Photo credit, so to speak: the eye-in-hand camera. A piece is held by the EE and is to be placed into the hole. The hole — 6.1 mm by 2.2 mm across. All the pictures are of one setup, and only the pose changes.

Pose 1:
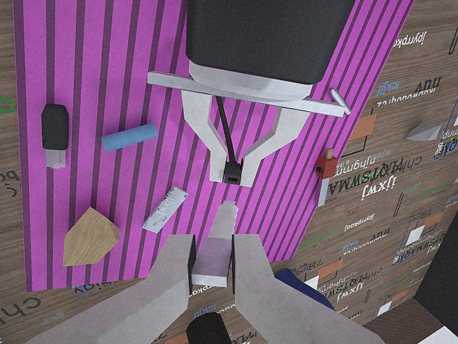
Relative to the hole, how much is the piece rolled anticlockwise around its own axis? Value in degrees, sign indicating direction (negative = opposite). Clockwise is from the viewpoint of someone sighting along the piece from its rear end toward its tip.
7.8

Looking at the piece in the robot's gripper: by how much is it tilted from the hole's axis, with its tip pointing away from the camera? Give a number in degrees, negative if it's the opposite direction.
0.6
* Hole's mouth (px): (232, 179)
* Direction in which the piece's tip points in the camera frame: [0.12, -0.34, 0.93]

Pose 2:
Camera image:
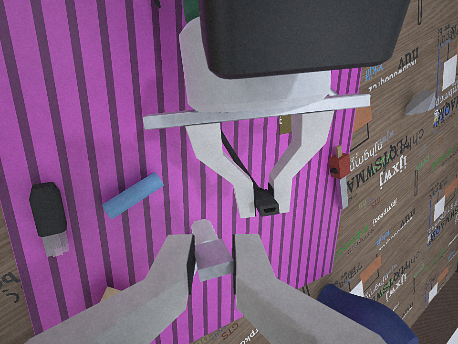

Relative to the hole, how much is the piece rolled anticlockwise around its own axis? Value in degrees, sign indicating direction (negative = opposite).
1.4

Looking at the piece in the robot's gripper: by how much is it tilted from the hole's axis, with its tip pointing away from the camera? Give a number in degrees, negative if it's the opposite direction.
6.4
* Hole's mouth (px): (269, 210)
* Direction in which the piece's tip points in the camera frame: [-0.21, -0.10, 0.97]

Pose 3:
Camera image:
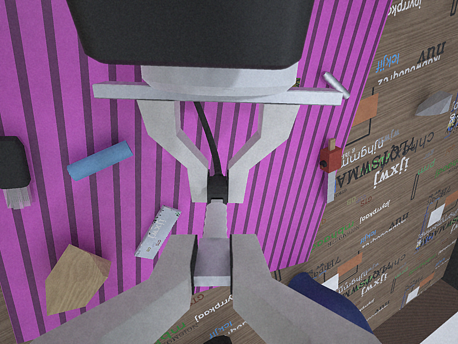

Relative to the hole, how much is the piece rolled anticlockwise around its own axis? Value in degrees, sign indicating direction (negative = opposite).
0.0

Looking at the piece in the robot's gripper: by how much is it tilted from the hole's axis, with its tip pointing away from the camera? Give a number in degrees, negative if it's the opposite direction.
0.0
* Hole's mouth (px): (217, 199)
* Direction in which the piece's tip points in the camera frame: [-0.01, -0.36, 0.93]

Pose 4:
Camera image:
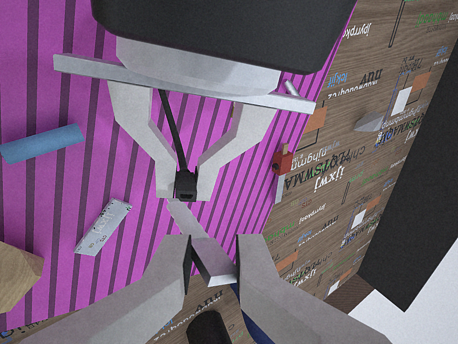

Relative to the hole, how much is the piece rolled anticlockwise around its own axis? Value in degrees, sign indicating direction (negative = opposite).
-9.6

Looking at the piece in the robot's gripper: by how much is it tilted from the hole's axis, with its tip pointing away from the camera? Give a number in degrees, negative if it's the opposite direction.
-2.5
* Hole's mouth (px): (186, 196)
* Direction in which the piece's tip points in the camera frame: [-0.48, -0.39, 0.79]

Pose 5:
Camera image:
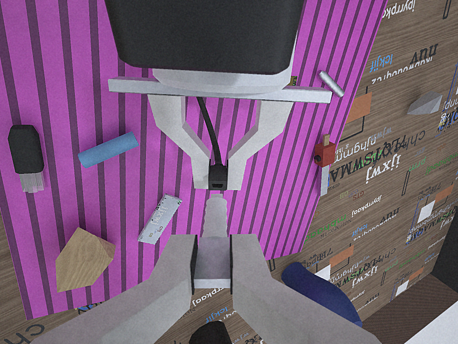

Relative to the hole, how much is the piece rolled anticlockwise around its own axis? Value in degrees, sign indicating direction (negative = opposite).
1.2

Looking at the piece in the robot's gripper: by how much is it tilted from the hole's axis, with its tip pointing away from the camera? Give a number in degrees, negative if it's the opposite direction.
-3.4
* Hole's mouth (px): (217, 185)
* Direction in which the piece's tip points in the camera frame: [-0.01, -0.43, 0.90]

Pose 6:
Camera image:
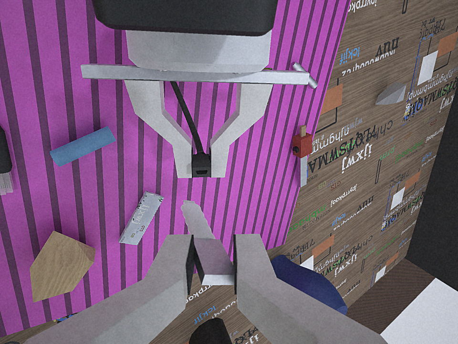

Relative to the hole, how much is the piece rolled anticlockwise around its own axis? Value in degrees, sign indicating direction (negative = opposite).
-17.2
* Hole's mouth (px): (201, 172)
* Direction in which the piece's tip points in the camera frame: [-0.32, -0.35, 0.88]
